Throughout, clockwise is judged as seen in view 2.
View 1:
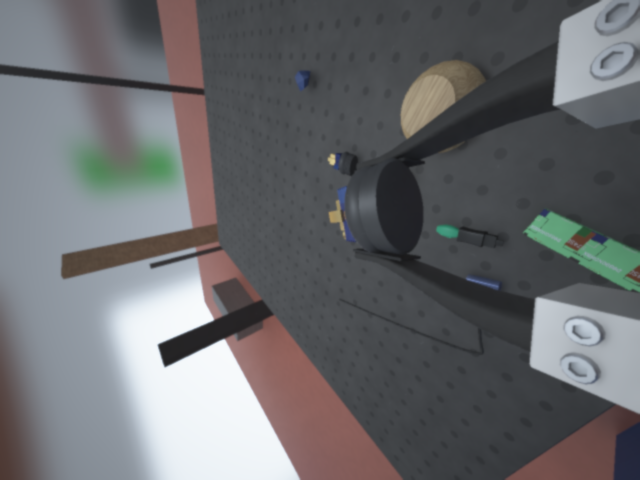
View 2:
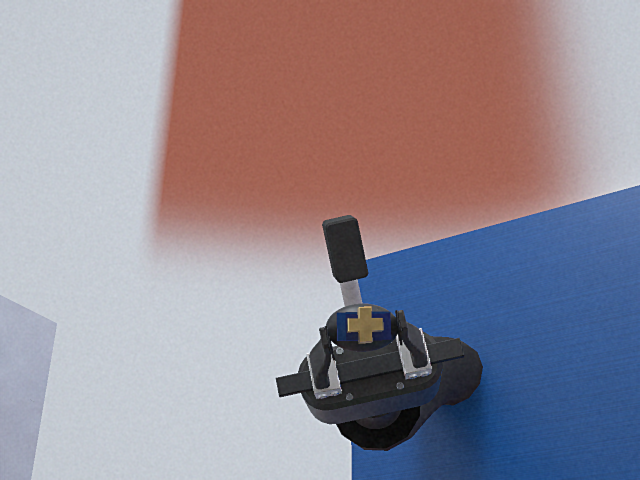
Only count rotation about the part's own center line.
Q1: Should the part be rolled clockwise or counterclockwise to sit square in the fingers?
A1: counterclockwise
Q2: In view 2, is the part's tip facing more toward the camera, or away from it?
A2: toward
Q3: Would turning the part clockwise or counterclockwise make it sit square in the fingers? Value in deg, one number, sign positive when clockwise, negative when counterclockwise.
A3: -11
